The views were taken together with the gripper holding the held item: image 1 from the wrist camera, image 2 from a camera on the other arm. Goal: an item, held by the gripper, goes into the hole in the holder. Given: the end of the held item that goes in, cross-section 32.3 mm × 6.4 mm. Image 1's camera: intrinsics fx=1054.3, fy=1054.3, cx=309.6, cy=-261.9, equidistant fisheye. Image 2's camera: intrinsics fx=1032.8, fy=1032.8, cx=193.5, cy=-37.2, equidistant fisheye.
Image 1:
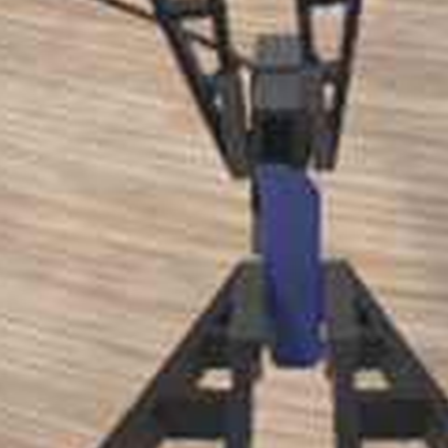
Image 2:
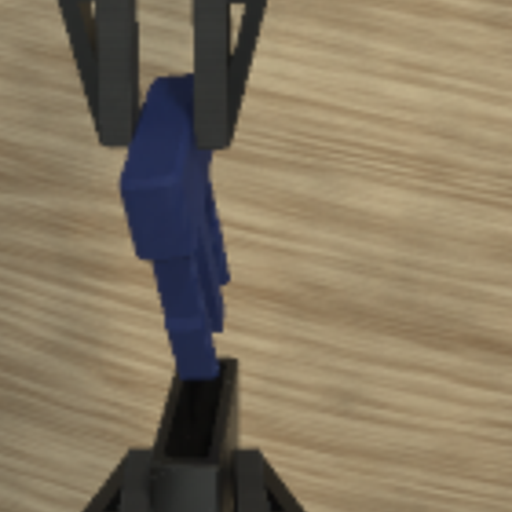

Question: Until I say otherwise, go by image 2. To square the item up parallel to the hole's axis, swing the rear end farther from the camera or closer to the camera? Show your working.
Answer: If it were straight, the item would be seen about 62° from end-on
It's seen about 52° from end-on
Its rear end leans 62 - 52 = 10° closer to the camera, so its leading end points farther from the camera
Answer: farther

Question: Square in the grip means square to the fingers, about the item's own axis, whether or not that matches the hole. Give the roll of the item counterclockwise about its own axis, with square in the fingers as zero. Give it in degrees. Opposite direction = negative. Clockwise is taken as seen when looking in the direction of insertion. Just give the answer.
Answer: +1

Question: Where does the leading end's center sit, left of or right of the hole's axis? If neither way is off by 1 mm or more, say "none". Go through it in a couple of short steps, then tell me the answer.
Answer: Leading end at [206, 323], hole at [197, 406]
Gap along the axis ≈ 14.8 mm
Pushed straight in, it lands at [207, 394]
Its miss has a component of 10.2 px right
Scale that way ≈ 5.59 px/mm
Offset = 10.2 / 5.59 = 1.8 mm
Answer: right

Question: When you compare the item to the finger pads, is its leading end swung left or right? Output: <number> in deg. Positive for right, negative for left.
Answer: +8

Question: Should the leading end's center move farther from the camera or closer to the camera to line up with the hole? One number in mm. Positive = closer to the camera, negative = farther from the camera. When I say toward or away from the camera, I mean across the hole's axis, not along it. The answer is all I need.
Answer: +4.0

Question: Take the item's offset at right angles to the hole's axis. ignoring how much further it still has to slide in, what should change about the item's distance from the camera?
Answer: make it closer

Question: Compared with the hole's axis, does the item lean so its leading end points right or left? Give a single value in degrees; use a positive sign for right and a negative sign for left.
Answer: +9
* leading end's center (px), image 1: [270, 228]
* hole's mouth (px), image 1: [277, 184]
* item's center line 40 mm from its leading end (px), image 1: [295, 278]
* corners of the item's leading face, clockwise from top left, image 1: [254, 164], [284, 163], [285, 290], [256, 291]
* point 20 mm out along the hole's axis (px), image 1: [276, 220]
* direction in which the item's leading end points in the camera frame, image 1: [-0.15, 0.22, 0.96]
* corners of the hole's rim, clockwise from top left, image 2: [187, 360], [227, 361], [208, 460], [162, 457]
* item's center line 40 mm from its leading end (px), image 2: [163, 127]
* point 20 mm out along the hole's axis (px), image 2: [195, 308]
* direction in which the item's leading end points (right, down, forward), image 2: [0.17, 0.93, 0.31]
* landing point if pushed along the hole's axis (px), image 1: [271, 201]

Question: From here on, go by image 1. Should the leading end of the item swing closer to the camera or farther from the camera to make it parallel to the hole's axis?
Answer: closer

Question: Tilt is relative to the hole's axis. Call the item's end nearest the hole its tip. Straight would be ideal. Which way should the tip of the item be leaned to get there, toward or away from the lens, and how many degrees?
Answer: Toward the lens, 12°
